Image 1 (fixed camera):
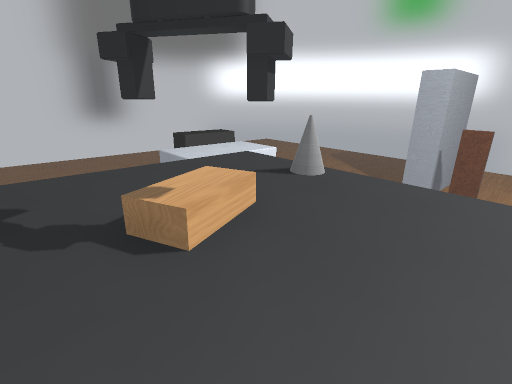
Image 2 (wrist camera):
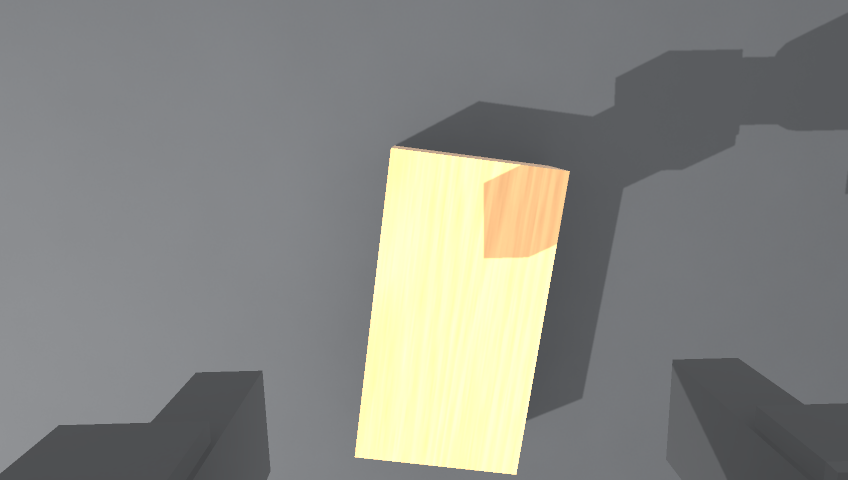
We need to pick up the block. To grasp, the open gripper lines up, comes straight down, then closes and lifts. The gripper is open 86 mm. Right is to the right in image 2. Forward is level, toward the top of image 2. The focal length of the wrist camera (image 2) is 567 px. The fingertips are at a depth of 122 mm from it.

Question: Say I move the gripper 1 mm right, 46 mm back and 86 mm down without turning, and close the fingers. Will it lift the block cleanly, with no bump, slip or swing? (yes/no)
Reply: yes
